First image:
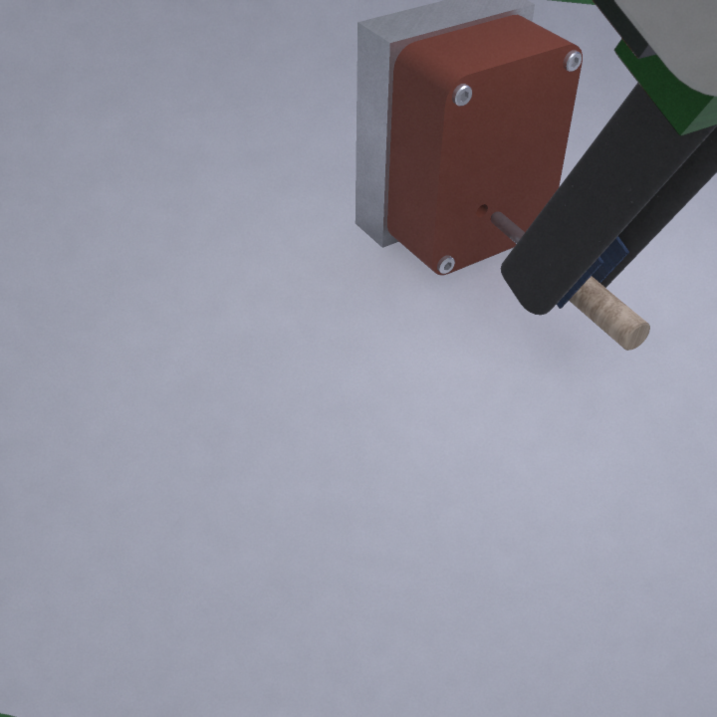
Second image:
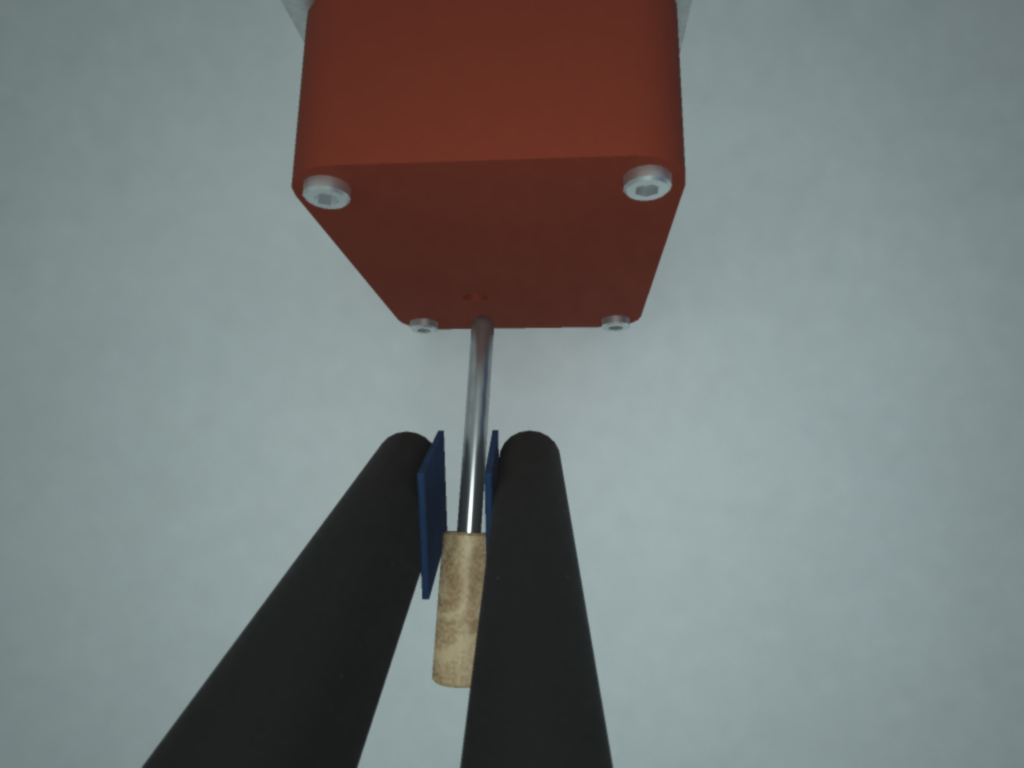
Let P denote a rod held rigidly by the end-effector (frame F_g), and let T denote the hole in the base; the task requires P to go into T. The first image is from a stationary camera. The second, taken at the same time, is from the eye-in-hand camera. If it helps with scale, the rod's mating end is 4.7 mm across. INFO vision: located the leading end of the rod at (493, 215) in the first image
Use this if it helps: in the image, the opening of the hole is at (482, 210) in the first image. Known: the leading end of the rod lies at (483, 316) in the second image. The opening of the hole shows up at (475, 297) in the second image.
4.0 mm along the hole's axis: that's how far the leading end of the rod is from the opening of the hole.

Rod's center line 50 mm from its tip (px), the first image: (591, 298)
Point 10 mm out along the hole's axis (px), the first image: (500, 225)
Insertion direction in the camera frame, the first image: [-0.55, -0.57, 0.61]
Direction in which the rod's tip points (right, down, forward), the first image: [-0.51, -0.60, 0.62]
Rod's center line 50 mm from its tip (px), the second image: (466, 568)
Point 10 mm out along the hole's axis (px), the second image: (474, 344)
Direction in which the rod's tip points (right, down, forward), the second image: [0.05, -0.98, 0.20]
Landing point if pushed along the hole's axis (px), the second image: (483, 297)
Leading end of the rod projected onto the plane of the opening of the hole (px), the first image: (486, 209)

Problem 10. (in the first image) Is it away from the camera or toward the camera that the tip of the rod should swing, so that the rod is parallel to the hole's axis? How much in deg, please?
Toward, 1°

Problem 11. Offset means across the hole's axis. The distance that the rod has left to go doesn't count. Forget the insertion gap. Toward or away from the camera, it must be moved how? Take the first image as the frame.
Toward the camera

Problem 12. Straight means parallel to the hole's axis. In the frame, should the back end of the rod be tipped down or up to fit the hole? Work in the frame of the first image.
up

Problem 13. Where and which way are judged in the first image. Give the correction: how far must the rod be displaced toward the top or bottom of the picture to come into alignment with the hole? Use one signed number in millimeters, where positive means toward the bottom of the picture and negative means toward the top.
+1.2 mm

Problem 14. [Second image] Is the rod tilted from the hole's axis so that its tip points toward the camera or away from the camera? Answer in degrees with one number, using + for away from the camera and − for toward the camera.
-1
